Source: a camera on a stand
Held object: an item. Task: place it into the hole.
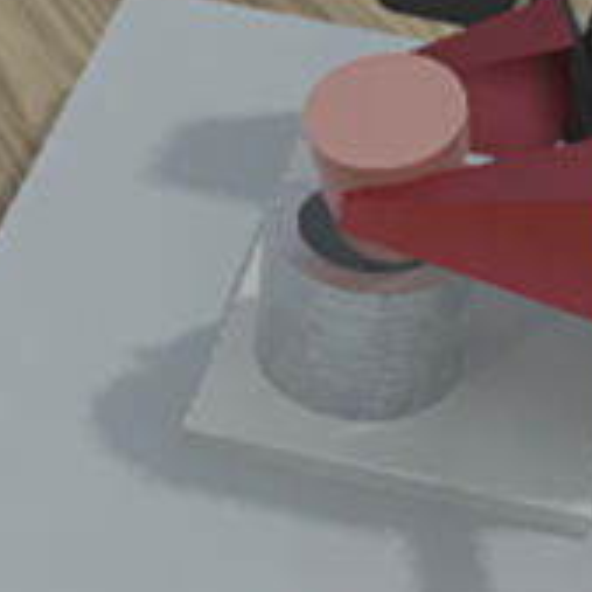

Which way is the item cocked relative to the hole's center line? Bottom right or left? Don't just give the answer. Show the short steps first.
Bottom at (399, 216)
20 mm back along its center line: (389, 145)
If it were straight, that would be at (409, 135)
The difference has a component of 18.6 px left
At about 5.19 px/mm, that's 18.6 / 5.19 = 3.6 mm
Its upper end leans asin(3.6 / 20) = 10° that way, so its bottom points right
=> right

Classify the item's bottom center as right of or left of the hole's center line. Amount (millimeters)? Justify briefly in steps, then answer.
Bottom at (399, 216), hole at (372, 225)
Gap along the axis ≈ 3.1 mm
Pushed straight in, it lands at (398, 229)
Its miss has a component of 26.2 px right
Scale that way ≈ 5.05 px/mm
Offset = 26.2 / 5.05 = 5.2 mm
=> right, 5.2 mm

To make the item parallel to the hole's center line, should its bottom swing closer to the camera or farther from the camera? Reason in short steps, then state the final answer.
Bottom at (399, 216)
20 mm back along its center line: (389, 145)
If it were straight, that would be at (409, 135)
The difference has a component of 10.3 px closer to the camera
At about 3.05 px/mm, that's 10.3 / 3.05 = 3.4 mm
Its upper end leans asin(3.4 / 20) = 10° that way, so its bottom points farther from the camera
=> closer

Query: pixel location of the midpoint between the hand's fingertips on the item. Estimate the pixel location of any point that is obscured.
(325, 158)

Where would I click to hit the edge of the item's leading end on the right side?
(461, 216)

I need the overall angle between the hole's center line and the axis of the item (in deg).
14°
